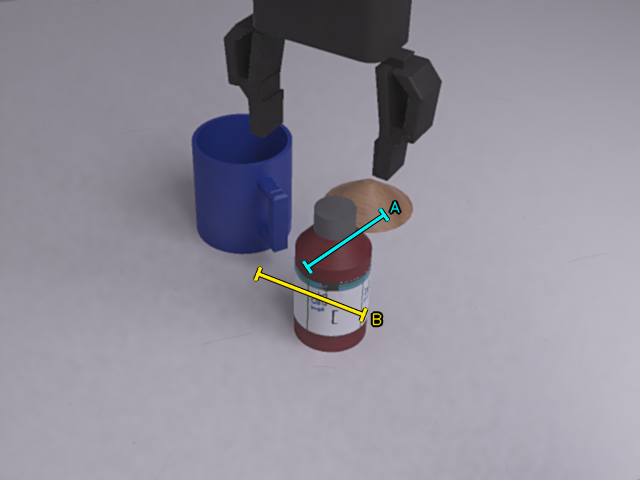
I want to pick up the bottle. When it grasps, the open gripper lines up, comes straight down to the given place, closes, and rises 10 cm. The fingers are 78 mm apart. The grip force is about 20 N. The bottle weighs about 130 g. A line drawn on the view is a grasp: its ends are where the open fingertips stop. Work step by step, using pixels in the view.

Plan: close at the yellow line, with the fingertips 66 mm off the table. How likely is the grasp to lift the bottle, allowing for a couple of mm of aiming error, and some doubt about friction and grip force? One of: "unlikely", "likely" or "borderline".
Open fingertips: (258, 273) and (363, 314)
Way in: clear.
Between the pads: nothing. They close 5 mm to the side of it.
Answer: unlikely
